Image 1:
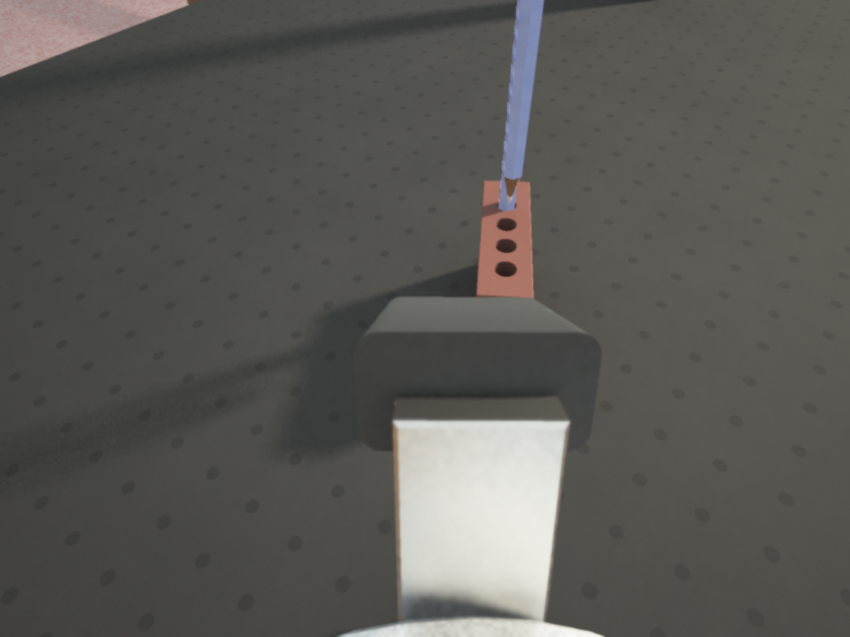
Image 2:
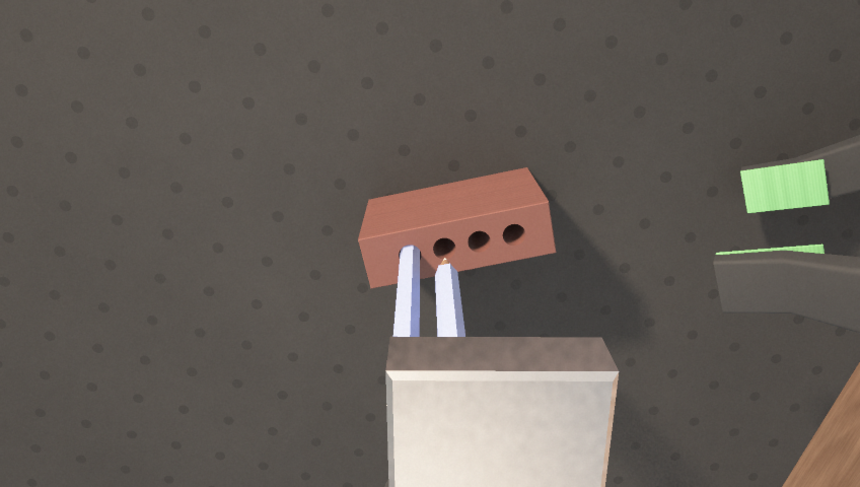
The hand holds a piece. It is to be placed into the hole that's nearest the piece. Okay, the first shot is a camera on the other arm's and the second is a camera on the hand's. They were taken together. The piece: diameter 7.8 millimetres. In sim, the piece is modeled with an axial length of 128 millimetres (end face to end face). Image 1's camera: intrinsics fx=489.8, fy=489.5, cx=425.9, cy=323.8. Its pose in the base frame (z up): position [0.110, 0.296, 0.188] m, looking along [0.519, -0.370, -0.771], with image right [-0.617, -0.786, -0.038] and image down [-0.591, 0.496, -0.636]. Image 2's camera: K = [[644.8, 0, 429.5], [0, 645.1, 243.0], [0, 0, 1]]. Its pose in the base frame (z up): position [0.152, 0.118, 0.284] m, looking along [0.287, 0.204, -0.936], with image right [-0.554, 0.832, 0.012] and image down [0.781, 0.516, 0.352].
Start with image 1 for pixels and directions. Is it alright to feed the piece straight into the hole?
Yes. It's lined up and straight, so push it straight in.
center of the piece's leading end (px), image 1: (509,201)
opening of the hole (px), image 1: (506,224)
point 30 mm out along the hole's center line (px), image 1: (513,160)
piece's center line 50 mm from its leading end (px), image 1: (523,73)
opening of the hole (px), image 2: (444,248)
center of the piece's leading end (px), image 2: (445,259)
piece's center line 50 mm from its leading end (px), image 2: (450,324)
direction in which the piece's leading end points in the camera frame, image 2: [-0.01, -0.35, 0.94]
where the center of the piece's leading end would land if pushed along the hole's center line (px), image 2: (444,248)
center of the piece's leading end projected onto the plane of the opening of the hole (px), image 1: (506,224)
